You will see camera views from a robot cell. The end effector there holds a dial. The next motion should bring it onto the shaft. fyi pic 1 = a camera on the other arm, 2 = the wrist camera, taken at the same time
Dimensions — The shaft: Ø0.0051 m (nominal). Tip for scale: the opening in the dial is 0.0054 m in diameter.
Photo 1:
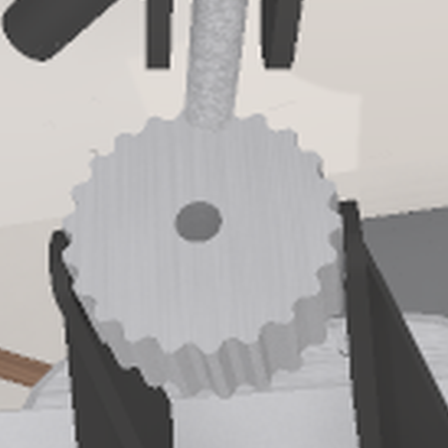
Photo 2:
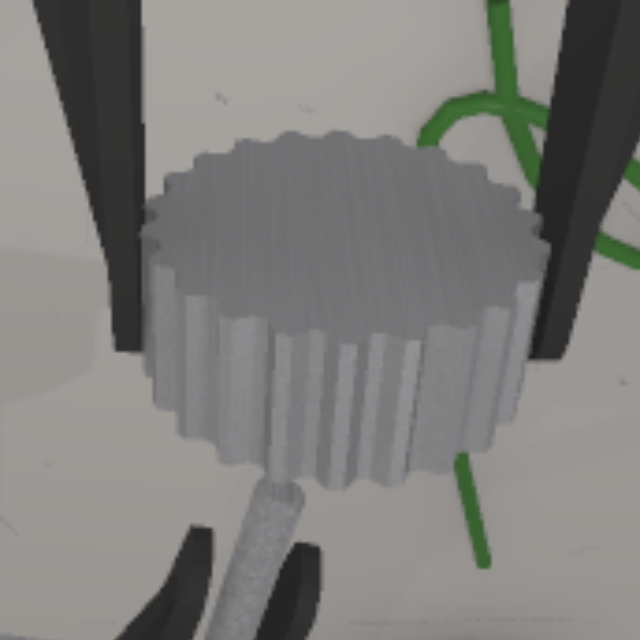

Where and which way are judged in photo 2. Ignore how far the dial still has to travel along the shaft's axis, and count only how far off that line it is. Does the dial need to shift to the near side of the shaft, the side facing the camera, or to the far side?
far
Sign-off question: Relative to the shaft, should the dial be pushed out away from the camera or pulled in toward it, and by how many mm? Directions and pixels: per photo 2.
Out away from the camera, 1.4 mm
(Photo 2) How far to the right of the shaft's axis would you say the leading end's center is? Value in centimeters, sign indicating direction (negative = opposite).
0.05
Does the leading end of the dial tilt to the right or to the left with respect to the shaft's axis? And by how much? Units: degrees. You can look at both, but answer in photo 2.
Right, 11.9°
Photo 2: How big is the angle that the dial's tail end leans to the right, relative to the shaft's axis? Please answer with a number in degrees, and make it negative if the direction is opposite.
-11.9
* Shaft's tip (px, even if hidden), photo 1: [208, 117]
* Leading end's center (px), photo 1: [198, 221]
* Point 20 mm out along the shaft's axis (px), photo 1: [198, 222]
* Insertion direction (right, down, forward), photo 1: [0.00, -0.62, -0.78]
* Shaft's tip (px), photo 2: [281, 489]
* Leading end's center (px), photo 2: [332, 363]
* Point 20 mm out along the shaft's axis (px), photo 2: [336, 331]
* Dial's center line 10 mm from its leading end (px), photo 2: [340, 264]
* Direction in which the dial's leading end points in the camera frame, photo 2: [-0.02, 0.78, 0.62]
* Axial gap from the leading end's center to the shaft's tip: 1.76 cm
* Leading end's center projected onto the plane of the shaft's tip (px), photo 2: [283, 500]
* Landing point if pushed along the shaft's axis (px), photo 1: [207, 128]
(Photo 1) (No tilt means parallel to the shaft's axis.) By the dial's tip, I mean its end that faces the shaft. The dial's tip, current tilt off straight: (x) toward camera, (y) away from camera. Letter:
x
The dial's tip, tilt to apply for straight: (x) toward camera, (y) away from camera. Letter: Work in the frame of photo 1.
y
